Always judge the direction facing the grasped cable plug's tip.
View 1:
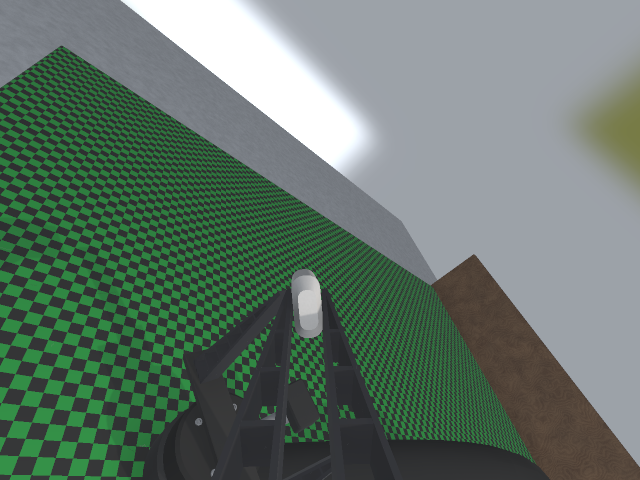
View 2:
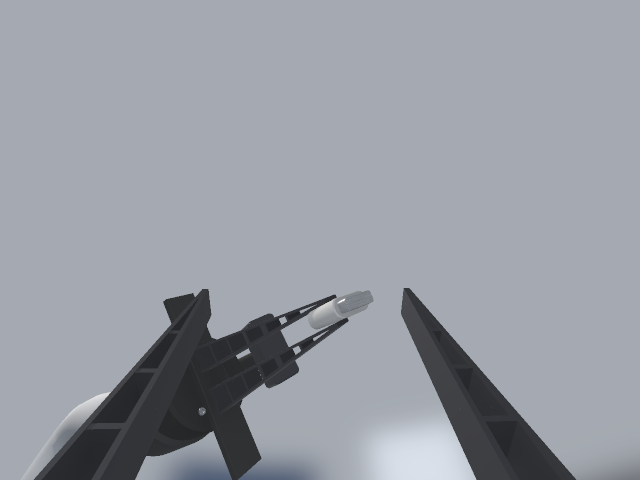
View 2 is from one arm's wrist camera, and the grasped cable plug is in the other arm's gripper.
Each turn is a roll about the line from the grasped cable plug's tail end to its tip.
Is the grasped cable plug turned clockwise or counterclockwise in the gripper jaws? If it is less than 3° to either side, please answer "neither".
Clockwise
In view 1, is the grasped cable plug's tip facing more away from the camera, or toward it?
Away
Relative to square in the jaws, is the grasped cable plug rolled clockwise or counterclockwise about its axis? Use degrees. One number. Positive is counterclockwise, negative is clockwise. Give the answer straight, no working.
-5
